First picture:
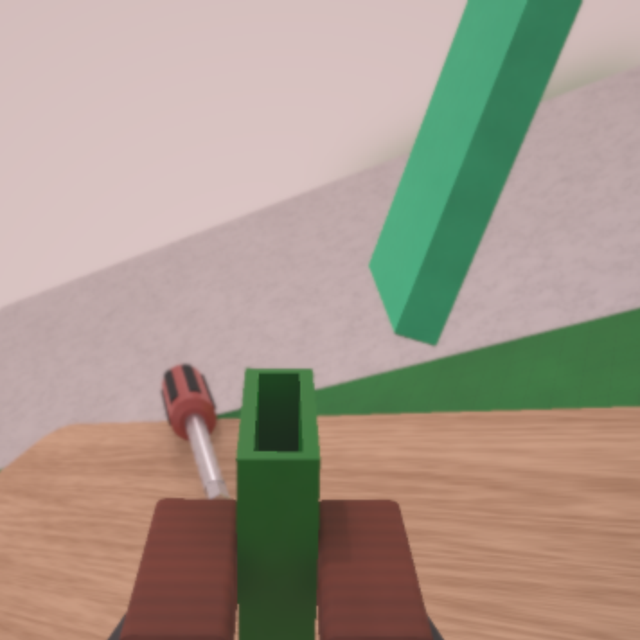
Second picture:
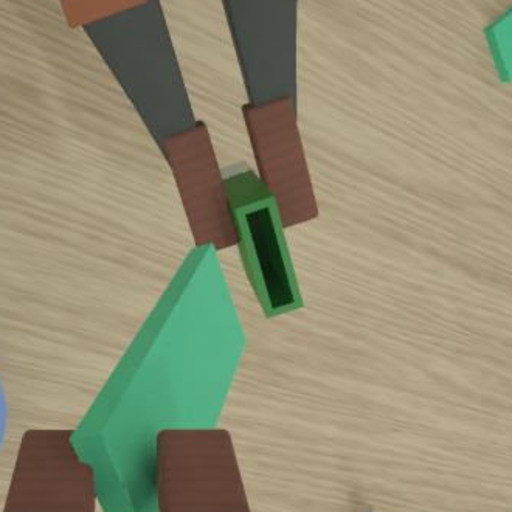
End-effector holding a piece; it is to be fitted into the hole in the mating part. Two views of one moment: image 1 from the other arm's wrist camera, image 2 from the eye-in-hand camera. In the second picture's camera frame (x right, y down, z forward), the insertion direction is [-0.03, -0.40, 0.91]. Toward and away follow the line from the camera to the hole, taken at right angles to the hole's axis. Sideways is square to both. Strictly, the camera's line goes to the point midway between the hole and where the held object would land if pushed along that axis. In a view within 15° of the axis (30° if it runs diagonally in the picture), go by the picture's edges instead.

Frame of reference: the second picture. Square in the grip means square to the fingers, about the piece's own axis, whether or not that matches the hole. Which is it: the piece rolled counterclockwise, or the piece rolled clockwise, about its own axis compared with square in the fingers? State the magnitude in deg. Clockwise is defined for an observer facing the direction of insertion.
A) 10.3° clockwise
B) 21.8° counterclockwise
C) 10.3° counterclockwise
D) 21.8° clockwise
B
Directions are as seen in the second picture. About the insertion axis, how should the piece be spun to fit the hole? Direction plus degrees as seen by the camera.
CW 2.3°
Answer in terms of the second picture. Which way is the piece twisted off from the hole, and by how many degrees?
Counterclockwise, 2.3°
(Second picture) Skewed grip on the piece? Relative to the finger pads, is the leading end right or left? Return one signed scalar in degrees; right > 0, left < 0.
16.4
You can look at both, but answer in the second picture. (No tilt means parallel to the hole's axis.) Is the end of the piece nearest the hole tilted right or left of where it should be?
right
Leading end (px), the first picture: (398, 303)
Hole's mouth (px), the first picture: (278, 408)
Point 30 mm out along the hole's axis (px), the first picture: (281, 140)
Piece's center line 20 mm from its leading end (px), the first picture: (470, 123)
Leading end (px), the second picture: (219, 295)
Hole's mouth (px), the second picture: (270, 259)
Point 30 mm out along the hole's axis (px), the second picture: (299, 306)
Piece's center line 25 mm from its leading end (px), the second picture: (194, 347)
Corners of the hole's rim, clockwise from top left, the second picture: (244, 214), (268, 206), (294, 302), (272, 309)
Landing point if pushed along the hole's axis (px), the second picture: (212, 275)
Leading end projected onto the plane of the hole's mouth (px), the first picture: (391, 411)
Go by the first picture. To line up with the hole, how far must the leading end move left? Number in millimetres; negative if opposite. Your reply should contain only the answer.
13.1
